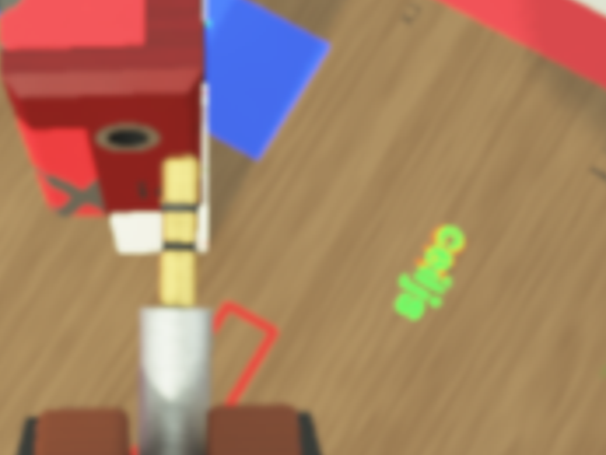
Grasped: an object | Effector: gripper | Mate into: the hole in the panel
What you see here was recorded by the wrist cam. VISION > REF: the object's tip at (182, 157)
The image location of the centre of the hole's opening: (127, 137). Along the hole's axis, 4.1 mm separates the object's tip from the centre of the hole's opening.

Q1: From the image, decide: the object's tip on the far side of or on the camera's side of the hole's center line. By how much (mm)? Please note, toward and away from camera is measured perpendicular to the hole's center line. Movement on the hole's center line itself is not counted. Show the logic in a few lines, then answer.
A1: Tip at (182, 157), hole at (127, 137)
Gap along the axis ≈ 4.1 mm
Pushed straight in, it lands at (181, 115)
Its miss has a component of 21.6 px towards the camera
Scale that way ≈ 4.52 px/mm
Offset = 21.6 / 4.52 = 4.8 mm
Answer: Camera's side, 4.8 mm
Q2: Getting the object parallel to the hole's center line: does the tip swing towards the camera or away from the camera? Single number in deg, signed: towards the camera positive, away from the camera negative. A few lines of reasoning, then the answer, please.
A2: If it were straight, the object would be seen about 67° from end-on
It's seen about 83° from end-on
Its back end leans 83 - 67 = 16° away from the camera, so its tip points towards the camera
Answer: -16
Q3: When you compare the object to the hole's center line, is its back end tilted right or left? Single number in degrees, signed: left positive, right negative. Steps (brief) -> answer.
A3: Tip at (182, 157)
20 mm back along its center line: (175, 373)
If it were straight, that would be at (186, 368)
The difference has a component of 10.2 px left
At about 10.93 px/mm, that's 10.2 / 10.93 = 0.9 mm
Its back end leans asin(0.9 / 20) = 3° that way, so its tip points right
Answer: 3
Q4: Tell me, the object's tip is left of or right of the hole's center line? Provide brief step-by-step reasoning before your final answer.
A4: Tip at (182, 157), hole at (127, 137)
Gap along the axis ≈ 4.1 mm
Pushed straight in, it lands at (181, 115)
Its miss has a component of 53.9 px right
Scale that way ≈ 10.55 px/mm
Offset = 53.9 / 10.55 = 5.1 mm
Answer: Right
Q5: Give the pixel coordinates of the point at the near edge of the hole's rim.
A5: (127, 128)
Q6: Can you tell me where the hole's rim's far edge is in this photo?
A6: (128, 146)
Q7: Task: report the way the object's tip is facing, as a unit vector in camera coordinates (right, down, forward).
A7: [0.03, -0.99, -0.10]
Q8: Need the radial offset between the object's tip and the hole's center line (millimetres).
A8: 7.0 mm
